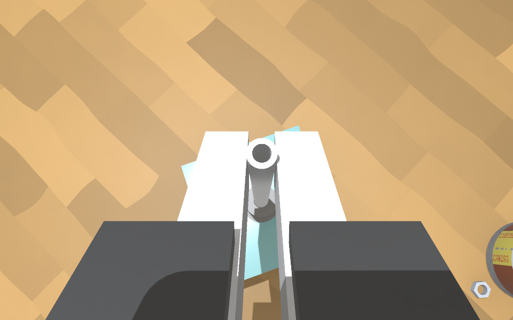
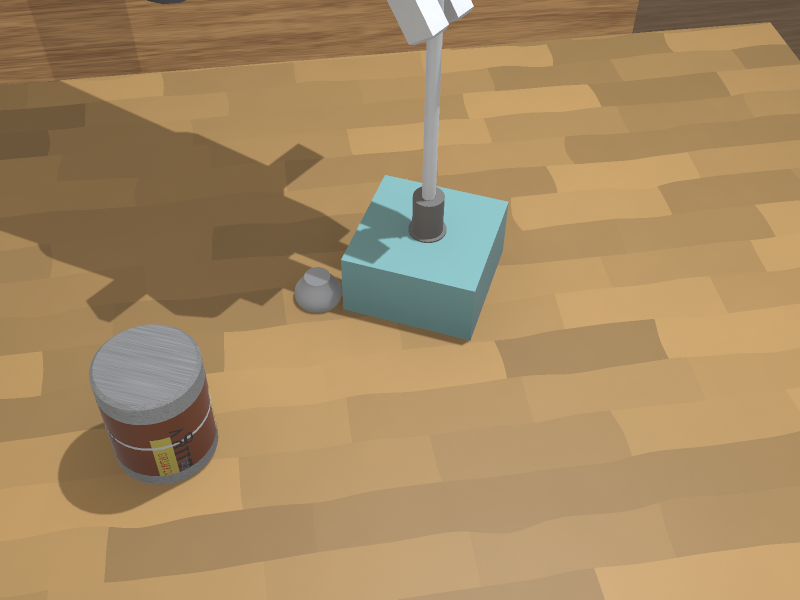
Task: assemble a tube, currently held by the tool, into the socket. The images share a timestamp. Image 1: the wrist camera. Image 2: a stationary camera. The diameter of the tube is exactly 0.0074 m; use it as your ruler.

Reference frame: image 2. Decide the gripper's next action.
It's lined up and straight, so push it straight in.
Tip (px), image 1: [261, 200]
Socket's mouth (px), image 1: [260, 200]
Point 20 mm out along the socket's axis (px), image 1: [260, 196]
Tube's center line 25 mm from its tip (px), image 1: [261, 195]
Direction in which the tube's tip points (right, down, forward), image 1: [0.01, 0.18, 0.98]
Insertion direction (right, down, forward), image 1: [0.01, 0.18, 0.98]
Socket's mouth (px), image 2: [428, 196]
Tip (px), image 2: [428, 195]
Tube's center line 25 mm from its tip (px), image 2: [430, 159]
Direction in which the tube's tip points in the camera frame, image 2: [-0.01, 0.68, 0.73]
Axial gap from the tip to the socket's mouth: 0 mm
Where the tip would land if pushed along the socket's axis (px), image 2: [428, 196]
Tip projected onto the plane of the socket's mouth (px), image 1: [261, 200]
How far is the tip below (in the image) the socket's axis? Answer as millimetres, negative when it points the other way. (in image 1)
0
